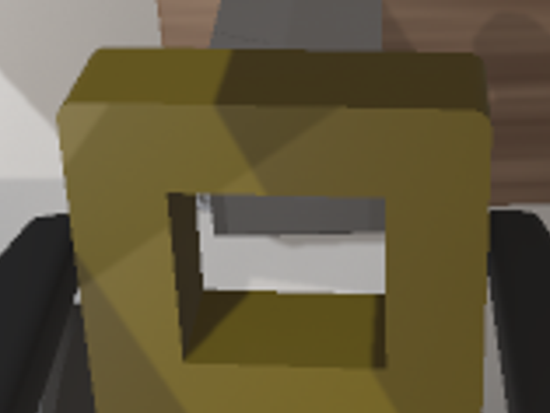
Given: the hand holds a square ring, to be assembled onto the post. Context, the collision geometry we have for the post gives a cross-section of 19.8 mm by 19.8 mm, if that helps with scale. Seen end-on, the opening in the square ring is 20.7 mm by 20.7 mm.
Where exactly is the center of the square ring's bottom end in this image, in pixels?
[292, 214]
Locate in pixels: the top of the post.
[294, 173]
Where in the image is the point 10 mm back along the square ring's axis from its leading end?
[281, 277]
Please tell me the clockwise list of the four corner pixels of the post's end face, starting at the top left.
[215, 113], [365, 109], [370, 230], [228, 234]
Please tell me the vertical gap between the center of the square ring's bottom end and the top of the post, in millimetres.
3.4 mm
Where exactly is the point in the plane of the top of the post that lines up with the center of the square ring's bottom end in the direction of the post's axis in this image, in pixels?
[294, 194]
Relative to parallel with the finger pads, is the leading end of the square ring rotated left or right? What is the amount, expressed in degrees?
Right, 3°
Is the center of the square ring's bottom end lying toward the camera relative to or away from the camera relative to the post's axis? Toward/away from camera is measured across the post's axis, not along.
Away
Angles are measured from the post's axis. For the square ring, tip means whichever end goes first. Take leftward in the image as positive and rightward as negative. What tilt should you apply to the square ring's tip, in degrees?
3°
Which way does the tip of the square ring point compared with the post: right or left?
Right
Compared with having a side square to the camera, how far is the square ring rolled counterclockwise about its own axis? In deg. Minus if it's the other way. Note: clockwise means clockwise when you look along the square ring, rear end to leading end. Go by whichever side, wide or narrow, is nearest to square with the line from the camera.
11
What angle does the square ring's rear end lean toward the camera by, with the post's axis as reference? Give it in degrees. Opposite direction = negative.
1
